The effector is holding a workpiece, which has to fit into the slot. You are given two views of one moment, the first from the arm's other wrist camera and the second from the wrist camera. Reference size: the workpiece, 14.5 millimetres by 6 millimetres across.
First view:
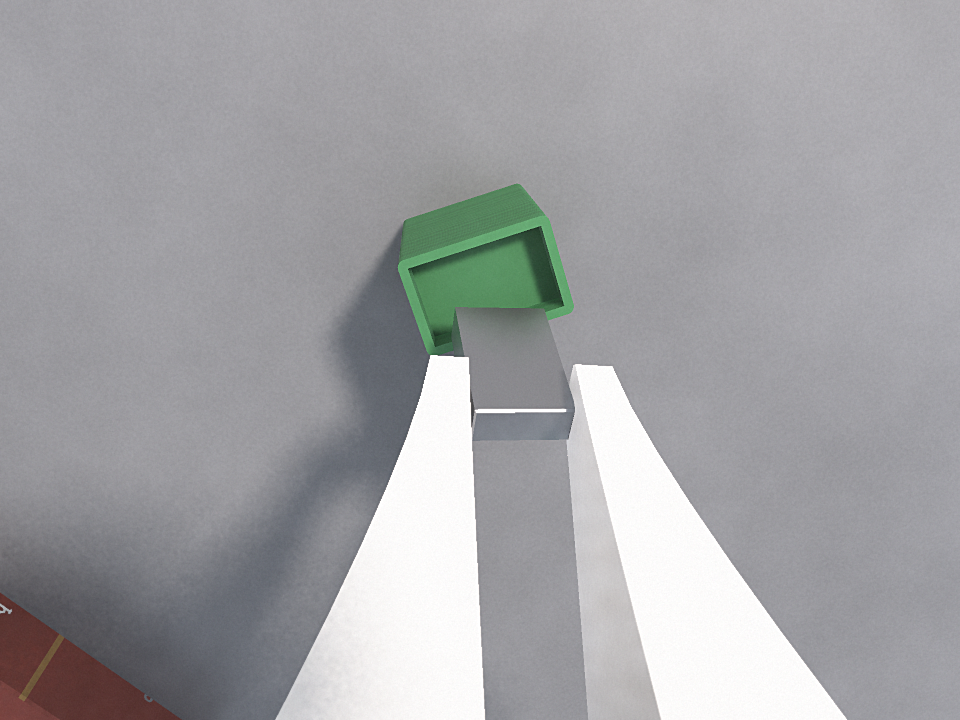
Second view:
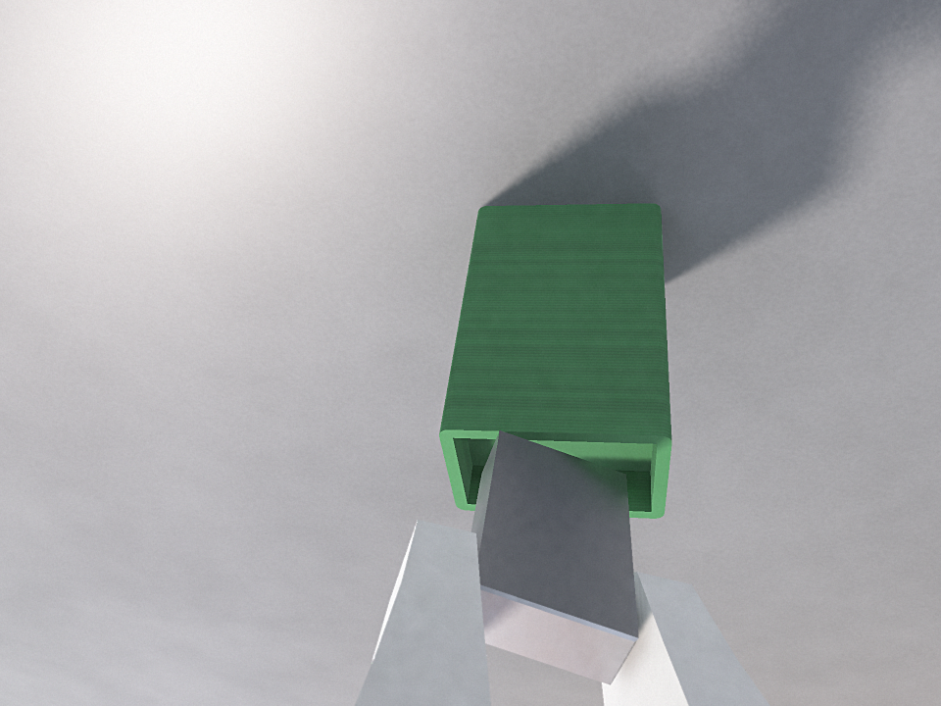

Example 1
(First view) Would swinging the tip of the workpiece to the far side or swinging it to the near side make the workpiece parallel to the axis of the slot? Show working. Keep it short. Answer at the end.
Tip at [497, 321]
20 mm back along its center line: [518, 406]
If it were straight, that would be at [508, 362]
The difference has a component of 48.8 px to the far side
At about 6.57 px/mm, that's 48.8 / 6.57 = 7.4 mm
Its back end leans asin(7.4 / 20) = 22° that way, so its tip points to the near side
=> far side

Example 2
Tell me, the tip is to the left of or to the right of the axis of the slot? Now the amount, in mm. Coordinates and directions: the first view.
0.0 mm

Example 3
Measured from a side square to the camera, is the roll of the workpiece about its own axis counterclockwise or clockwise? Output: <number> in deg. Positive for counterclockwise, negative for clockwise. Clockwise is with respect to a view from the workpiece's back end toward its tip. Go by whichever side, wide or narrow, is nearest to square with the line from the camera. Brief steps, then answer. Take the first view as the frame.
Across its tip, its midline runs from [452, 321] to [540, 322]
Square to the camera, that would run from [453, 332] to [540, 310]
So it's rolled about 19° clockwise
=> -19

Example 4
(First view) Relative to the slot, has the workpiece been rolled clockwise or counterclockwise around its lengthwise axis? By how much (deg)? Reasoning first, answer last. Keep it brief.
Across its tip, its midline runs from [452, 321] to [540, 322]
Matched to the slot, that would run from [454, 334] to [540, 308]
So it's rolled about 22° clockwise
=> clockwise, 22°

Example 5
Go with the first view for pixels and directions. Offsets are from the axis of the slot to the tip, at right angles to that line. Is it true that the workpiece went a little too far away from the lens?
Yes

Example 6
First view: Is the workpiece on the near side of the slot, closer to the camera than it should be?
No
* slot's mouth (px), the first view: [487, 287]
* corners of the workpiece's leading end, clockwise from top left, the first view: [454, 306], [543, 307], [537, 336], [451, 335]
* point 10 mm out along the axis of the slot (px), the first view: [491, 303]
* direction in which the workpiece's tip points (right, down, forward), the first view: [-0.14, -0.64, 0.75]
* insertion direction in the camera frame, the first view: [-0.06, -0.32, 0.94]
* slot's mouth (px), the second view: [555, 476]
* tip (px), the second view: [553, 472]
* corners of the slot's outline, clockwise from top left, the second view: [452, 438], [657, 444], [651, 511], [467, 504]
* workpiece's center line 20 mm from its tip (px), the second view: [545, 602]
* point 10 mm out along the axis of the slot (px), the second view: [550, 554]
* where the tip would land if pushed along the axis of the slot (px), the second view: [554, 450]
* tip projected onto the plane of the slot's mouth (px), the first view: [495, 316]
